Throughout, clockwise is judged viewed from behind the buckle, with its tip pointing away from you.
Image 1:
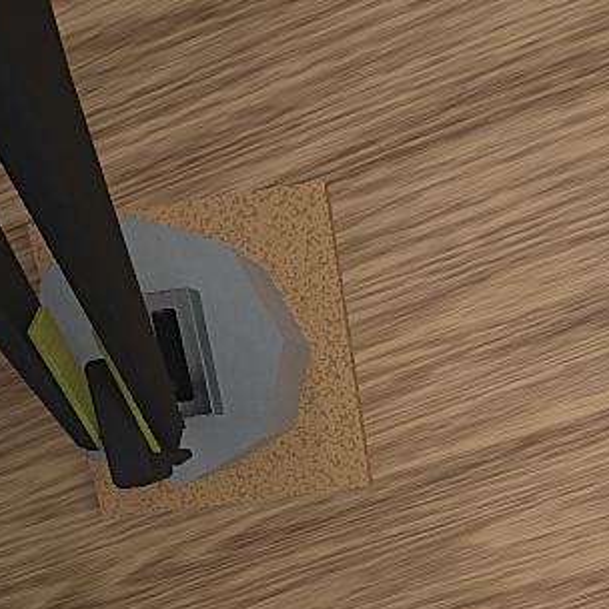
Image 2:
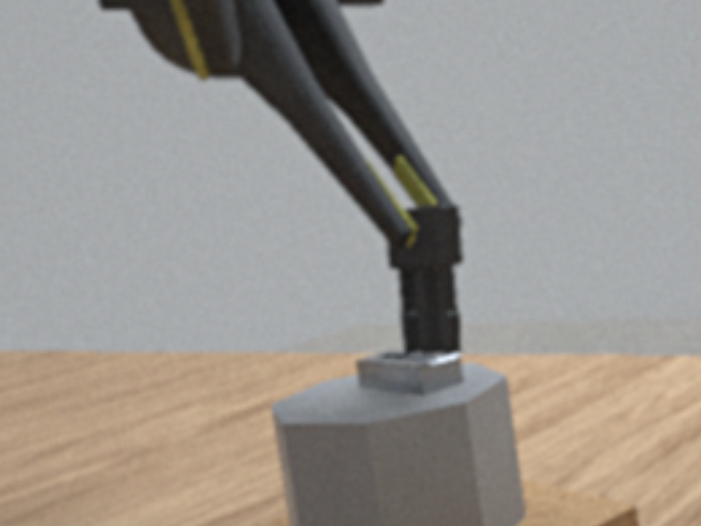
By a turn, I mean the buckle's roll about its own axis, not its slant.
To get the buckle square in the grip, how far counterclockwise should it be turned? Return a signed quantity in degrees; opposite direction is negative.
-8
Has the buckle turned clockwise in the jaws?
no
